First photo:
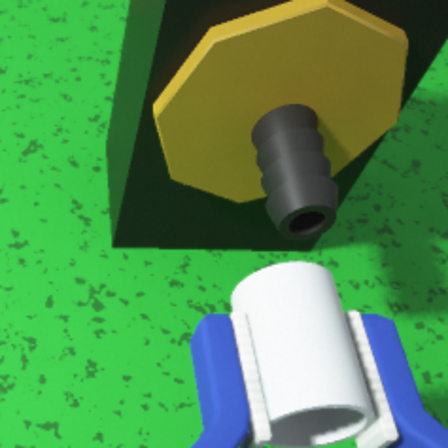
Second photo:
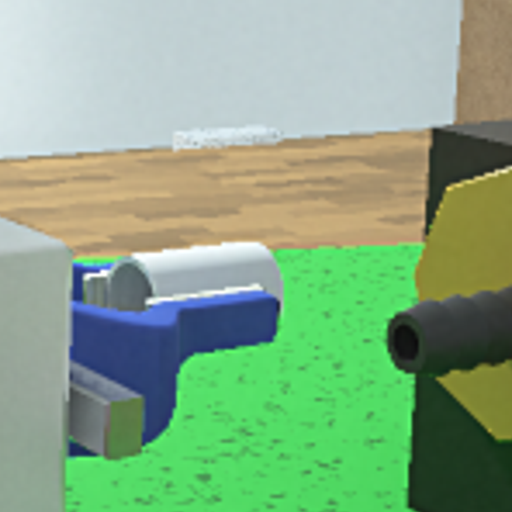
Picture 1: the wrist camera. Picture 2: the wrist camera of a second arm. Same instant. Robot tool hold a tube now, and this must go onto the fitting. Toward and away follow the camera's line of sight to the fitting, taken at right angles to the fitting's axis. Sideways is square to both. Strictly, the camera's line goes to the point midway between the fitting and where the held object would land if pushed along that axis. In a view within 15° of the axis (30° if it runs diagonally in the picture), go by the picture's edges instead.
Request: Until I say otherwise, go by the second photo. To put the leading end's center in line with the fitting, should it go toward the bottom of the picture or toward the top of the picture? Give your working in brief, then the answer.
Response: Leading end at (255, 288), fitting at (405, 343)
Gap along the axis ≈ 23.5 mm
Pushed straight on, it lands at (361, 272)
Its miss has a component of 76.7 px toward the top of the picture
Scale that way ≈ 5.67 px/mm
Offset = 76.7 / 5.67 = 13.5 mm
So: down
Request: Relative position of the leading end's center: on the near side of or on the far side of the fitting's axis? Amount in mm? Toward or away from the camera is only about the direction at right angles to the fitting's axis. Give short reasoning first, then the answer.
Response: The second photo: leading end at (255, 288), fitting at (405, 343)
The first photo: leading end at (280, 290), fitting at (307, 223)
Let g be the gap along the axis, d the offset away from the second photo's camera, and s the offset downward in the second photo
s ≈ -13.5 mm
In the second photo it looks 23.3 mm out along the axis: 0.76 g + 0.64 d + 0.02 s = 23.3
In the first photo it looks -6.4 mm across the axis (right is positive): -0.99 d - 0.16 s = -6.4
Solving: g = 23.7 mm, d = 8.6 mm
So: 8.6 mm to the far side
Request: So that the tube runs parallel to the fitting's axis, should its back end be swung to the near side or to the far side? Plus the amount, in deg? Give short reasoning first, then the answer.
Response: If it were straight, the tube would be seen about 55° from end-on
It's seen about 53° from end-on
Its back end leans 55 - 53 = 2° to the near side, so its leading end points to the far side
So: 2° to the far side
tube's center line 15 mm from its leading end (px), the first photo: (299, 367)
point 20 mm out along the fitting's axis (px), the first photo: (327, 306)
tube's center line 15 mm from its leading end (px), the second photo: (184, 298)
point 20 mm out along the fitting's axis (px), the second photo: (315, 359)
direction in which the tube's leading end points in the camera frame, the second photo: [0.83, -0.10, 0.54]
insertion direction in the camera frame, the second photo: [0.85, -0.12, 0.52]
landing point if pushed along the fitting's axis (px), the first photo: (259, 187)
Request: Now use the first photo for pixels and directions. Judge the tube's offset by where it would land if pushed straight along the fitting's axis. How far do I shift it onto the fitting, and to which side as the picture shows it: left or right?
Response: 6.9 mm to the right
